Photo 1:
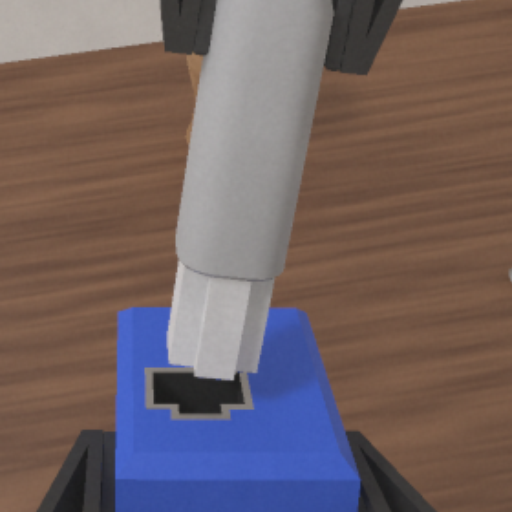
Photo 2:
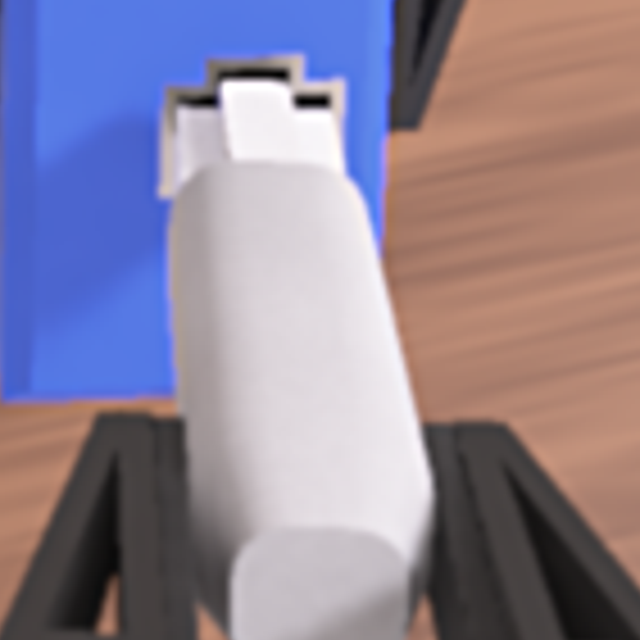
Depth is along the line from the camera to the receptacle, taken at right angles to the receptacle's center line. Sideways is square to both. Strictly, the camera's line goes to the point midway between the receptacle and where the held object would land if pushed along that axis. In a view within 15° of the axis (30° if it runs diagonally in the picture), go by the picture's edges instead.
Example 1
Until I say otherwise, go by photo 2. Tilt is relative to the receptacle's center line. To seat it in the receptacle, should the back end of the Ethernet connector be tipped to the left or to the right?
right
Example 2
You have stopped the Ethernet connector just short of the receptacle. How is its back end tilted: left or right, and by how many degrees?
Left, 7°
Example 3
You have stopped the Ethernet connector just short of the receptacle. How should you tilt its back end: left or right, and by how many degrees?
Right, 7°
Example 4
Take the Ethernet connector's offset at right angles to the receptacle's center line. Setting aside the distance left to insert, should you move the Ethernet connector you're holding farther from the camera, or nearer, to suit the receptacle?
Farther
